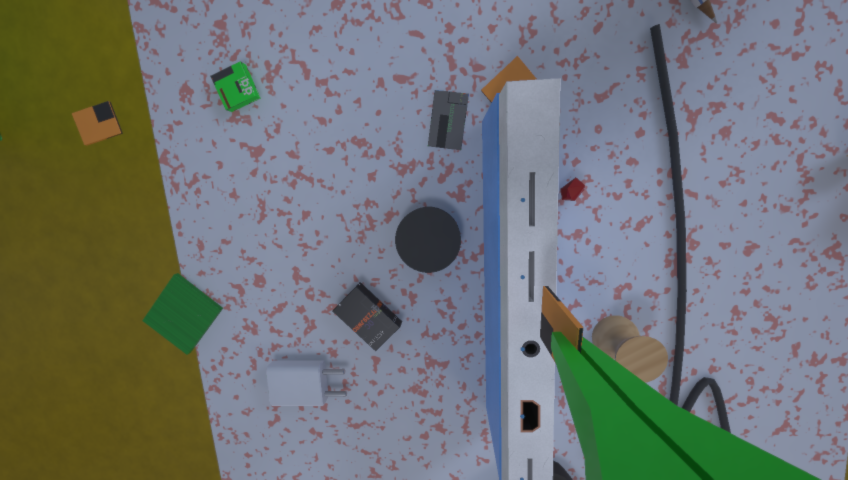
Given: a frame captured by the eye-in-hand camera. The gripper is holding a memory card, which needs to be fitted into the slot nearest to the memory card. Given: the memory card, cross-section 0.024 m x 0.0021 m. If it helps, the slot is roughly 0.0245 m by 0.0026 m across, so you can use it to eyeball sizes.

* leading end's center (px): (543, 311)
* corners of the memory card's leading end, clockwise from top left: (542, 285), (547, 285), (544, 336), (539, 336)
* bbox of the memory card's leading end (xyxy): [539, 285, 547, 336]
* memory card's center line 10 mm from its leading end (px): (552, 324)
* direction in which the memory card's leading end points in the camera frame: [0.00, -0.29, 0.96]
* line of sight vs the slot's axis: 21 degrees
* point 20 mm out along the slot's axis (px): (543, 289)
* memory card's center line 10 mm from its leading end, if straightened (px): (551, 321)
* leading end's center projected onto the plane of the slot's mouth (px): (533, 298)
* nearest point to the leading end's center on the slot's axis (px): (541, 287)

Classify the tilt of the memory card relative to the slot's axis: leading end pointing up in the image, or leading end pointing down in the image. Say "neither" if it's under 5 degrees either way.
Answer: up

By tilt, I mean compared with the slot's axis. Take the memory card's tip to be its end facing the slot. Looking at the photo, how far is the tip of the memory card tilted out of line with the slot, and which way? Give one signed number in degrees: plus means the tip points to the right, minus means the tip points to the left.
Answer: -4°

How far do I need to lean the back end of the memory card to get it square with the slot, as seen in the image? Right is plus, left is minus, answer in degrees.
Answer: -4°

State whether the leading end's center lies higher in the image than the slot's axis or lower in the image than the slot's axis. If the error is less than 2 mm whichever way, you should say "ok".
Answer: lower
